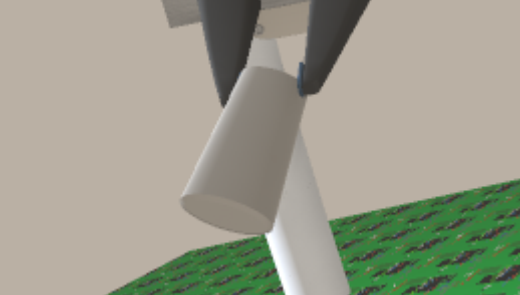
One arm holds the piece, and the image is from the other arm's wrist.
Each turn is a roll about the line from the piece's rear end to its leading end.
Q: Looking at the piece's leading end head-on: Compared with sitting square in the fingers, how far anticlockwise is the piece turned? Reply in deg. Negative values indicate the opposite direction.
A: -28
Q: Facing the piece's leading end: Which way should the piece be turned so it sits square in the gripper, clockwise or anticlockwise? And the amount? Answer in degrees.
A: anticlockwise, 28°
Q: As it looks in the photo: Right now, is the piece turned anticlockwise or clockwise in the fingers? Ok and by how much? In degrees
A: clockwise, 28°
